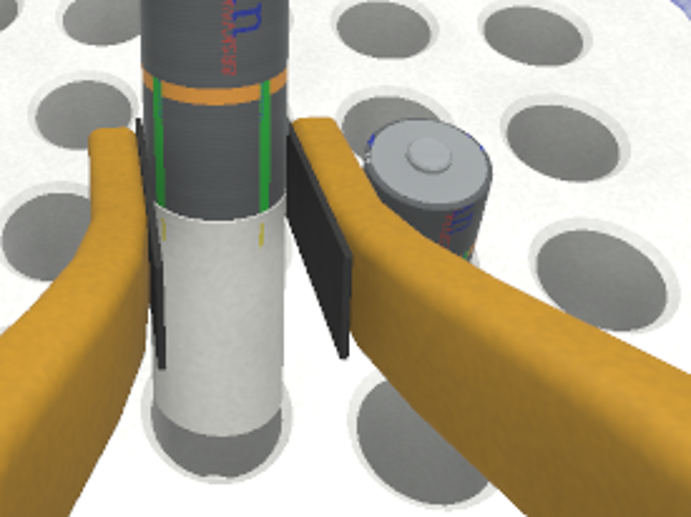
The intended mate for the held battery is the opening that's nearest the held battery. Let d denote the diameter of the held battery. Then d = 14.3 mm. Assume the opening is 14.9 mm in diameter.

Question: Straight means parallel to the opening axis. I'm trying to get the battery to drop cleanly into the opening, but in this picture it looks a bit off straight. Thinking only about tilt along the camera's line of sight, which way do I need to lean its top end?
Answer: Toward the camera
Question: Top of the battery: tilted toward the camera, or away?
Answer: Away
